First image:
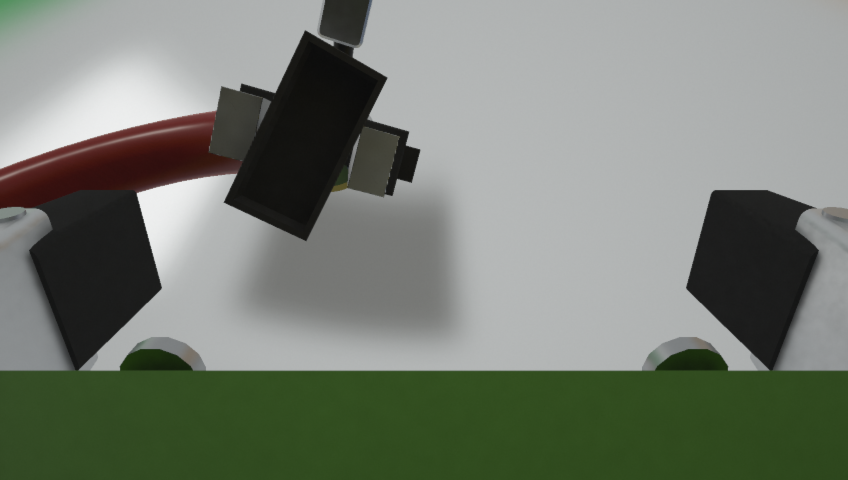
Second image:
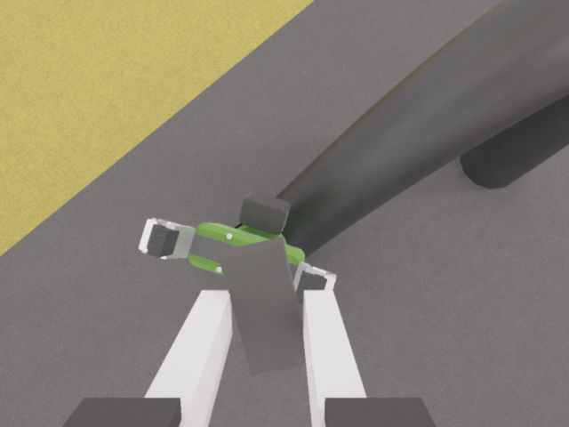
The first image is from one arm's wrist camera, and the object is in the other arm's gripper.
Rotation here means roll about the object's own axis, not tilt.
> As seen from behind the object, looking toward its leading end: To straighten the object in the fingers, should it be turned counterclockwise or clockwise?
Clockwise

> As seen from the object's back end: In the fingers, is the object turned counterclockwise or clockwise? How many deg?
Counterclockwise, 13°
